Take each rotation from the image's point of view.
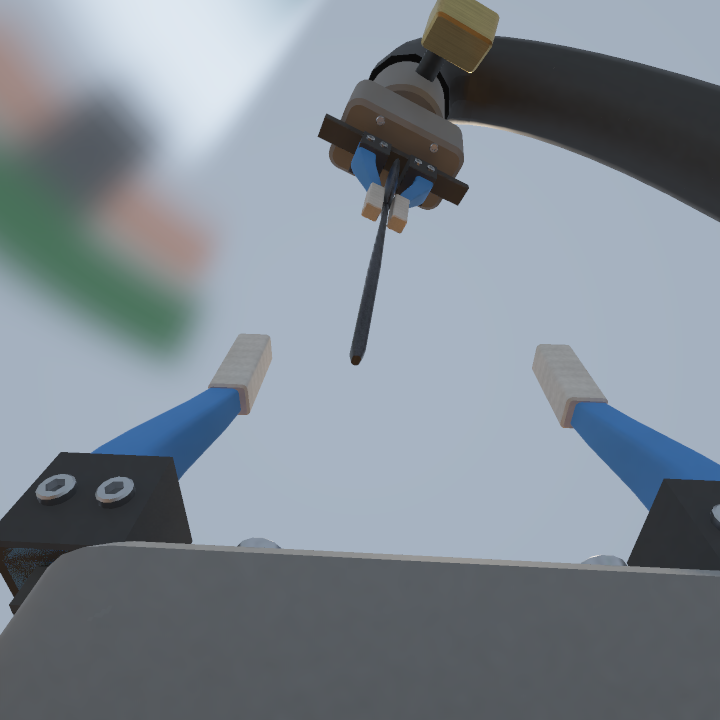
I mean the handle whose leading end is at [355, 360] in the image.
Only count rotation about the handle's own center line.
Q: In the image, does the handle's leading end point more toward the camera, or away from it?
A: toward
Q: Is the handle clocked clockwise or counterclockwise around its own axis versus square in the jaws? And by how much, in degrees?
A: counterclockwise, 10°
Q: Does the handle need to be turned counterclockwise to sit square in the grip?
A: no
